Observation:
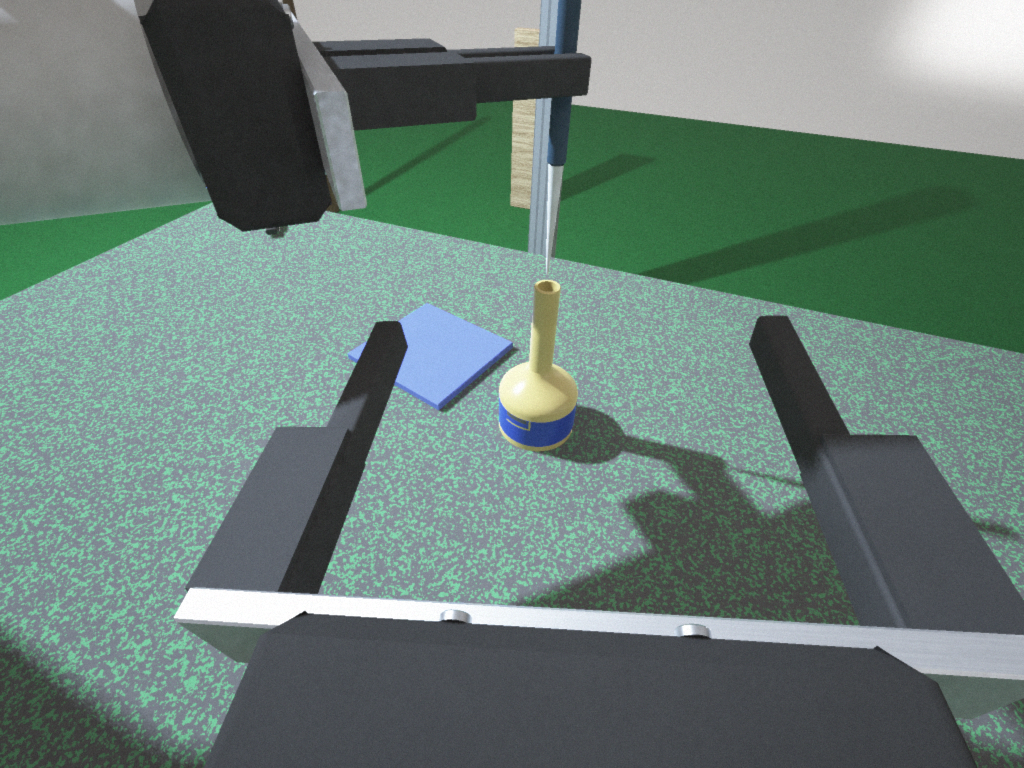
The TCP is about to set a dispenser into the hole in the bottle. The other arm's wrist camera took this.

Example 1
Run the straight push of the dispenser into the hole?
Yes. It's lined up and straight, so slide it straight in.
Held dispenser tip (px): (547, 273)
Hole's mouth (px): (547, 286)
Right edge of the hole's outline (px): (557, 287)
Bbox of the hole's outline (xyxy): [537, 281, 557, 291]
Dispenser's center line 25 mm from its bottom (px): (551, 221)
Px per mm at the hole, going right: 2.1
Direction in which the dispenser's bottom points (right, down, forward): [-0.03, 0.74, 0.68]
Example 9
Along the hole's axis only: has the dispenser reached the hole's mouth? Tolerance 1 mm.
No
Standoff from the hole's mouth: 0.0068 m
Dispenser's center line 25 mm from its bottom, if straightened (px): (551, 221)
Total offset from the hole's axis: 0.0008 m
